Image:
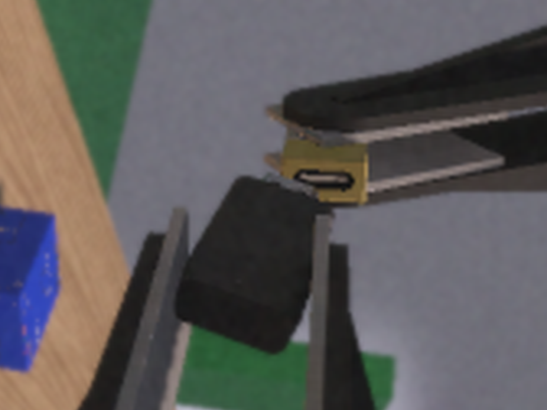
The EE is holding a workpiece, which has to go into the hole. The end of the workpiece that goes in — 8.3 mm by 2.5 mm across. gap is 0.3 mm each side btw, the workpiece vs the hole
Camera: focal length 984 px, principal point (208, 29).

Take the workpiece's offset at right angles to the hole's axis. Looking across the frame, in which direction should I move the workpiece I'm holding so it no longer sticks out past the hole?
To the right.
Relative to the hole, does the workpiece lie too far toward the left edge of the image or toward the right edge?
It lies too far toward the left edge.
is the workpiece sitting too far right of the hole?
no
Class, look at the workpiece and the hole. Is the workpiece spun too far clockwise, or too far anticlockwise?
clockwise
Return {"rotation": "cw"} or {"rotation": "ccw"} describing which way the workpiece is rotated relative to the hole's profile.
{"rotation": "cw"}
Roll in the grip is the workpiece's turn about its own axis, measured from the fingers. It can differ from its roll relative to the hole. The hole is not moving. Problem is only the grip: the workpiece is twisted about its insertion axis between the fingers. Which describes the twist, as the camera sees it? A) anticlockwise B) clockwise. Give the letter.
B
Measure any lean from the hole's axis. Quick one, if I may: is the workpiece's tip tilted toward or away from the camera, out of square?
Toward
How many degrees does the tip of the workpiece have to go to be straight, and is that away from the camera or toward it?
2°, away from the camera
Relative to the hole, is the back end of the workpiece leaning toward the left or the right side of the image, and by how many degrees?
Toward the left side, 7 degrees
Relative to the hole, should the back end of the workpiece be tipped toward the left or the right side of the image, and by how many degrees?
Toward the right side, 7 degrees
